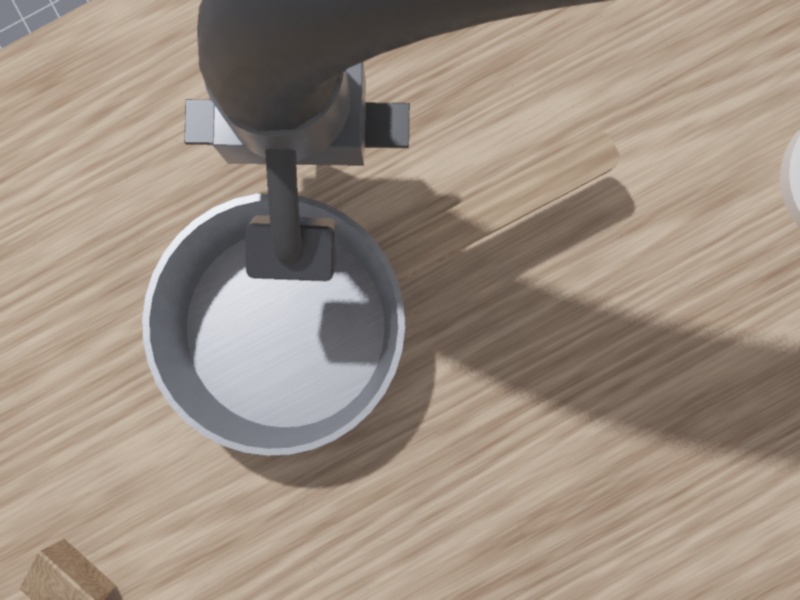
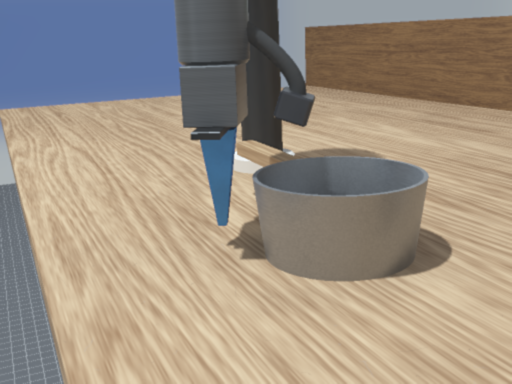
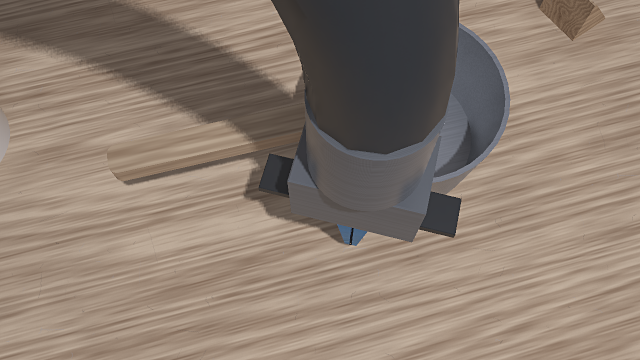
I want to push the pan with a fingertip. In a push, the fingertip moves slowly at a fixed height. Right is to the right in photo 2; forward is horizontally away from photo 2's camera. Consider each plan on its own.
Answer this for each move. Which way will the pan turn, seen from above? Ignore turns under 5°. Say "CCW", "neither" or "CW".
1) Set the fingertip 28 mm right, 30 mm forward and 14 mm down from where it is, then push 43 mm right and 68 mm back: CCW
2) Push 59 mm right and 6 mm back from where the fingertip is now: neither
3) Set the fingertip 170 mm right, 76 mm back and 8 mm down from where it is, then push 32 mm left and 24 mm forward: neither
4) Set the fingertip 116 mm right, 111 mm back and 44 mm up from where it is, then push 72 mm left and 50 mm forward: CW
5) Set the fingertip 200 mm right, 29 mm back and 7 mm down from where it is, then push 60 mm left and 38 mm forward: CCW
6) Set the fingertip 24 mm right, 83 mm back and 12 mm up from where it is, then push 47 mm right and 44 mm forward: neither
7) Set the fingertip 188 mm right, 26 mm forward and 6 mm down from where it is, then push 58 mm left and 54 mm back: CW
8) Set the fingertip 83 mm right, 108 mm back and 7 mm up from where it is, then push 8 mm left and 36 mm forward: CW
